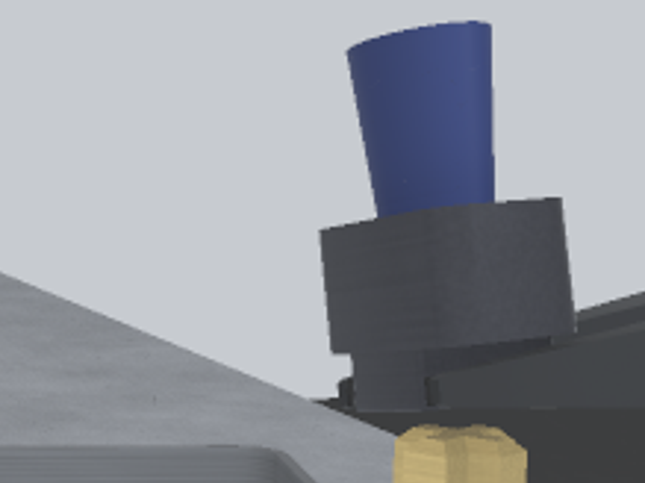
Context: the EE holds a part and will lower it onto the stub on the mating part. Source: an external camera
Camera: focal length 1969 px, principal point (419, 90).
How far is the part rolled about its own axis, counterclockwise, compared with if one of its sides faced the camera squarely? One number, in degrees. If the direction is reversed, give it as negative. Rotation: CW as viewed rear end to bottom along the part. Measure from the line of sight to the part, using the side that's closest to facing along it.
29

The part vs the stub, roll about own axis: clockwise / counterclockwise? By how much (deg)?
27° clockwise

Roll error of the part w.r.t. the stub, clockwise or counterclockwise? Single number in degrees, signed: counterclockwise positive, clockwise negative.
-27

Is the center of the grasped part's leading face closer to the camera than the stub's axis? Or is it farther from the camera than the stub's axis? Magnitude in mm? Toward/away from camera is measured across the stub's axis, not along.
Hard to tell from this view: probably between 10.0 mm closer and 1.0 mm farther. A closer look or another angle would help.

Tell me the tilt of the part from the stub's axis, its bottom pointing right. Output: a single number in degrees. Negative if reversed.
9

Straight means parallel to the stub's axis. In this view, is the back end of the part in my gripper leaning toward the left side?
Yes

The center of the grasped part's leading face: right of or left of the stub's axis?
Left

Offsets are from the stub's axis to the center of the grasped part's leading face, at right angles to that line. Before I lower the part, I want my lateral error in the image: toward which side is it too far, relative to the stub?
The left.

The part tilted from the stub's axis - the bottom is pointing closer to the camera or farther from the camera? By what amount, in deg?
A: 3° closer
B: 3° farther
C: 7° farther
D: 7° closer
D

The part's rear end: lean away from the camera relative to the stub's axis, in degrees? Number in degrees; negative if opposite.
7

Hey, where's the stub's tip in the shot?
(460, 432)

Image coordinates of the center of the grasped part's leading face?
(455, 403)

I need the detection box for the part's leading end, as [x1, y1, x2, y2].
[352, 393, 561, 412]

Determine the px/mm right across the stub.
6.5

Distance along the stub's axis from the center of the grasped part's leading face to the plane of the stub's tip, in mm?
4.7 mm

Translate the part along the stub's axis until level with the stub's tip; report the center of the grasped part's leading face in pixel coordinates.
(454, 434)

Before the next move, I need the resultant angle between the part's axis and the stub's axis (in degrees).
11
